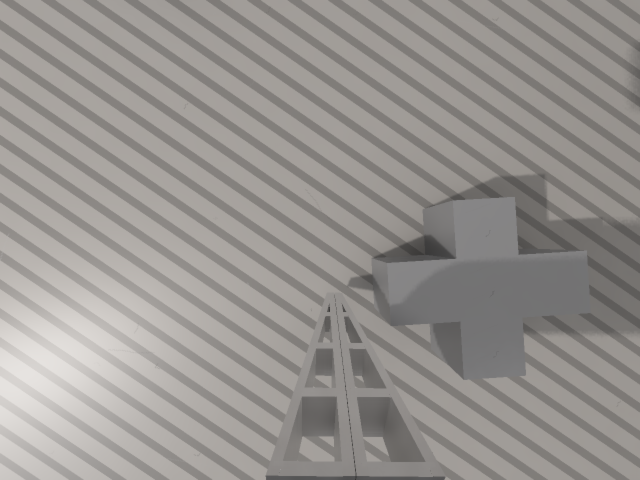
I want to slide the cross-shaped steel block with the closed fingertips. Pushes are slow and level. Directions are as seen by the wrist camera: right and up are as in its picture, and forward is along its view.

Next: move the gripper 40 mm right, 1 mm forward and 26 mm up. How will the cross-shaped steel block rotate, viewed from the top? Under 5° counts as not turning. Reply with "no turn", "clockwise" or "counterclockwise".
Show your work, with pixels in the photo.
The push goes from [334, 296] to [410, 246].
In the photo, it goes mostly right.
The center of mass is at [467, 282]. Projected to the push's height, it's at [461, 280].
The push's line passes above the center of mass.
Pushing right, above the center of mass, turns it clockwise.
Answer: clockwise
